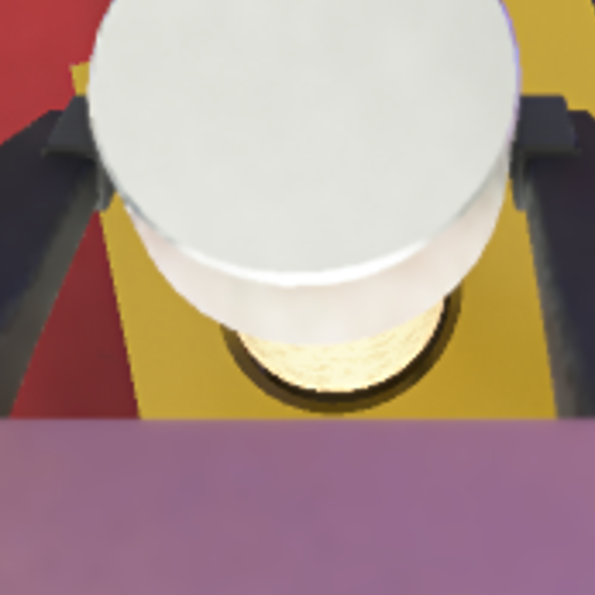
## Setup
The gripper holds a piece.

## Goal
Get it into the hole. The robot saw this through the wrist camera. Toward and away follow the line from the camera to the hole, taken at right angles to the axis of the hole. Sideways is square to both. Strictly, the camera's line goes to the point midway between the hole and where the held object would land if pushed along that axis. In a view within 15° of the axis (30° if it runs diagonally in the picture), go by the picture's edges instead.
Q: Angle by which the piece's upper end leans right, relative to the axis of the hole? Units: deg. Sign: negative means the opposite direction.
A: 6

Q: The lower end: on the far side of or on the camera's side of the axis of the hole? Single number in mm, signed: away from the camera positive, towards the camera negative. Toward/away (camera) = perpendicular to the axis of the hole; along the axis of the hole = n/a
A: 0

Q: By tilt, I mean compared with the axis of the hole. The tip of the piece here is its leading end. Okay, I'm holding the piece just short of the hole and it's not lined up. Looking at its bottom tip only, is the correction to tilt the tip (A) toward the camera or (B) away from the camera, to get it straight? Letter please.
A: A

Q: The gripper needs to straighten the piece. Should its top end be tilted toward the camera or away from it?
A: away

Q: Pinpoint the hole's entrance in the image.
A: (338, 288)

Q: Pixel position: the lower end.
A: (336, 281)

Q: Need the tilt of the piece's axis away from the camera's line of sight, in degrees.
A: 17°

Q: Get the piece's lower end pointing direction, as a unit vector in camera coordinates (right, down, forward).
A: [0.00, 0.44, 0.90]

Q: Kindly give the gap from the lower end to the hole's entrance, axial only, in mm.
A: 4 mm

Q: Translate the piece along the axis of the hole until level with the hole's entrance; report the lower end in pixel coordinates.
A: (341, 289)

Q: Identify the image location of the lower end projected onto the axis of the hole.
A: (334, 279)

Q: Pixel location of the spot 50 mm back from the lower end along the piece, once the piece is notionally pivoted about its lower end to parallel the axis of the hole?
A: (258, 138)
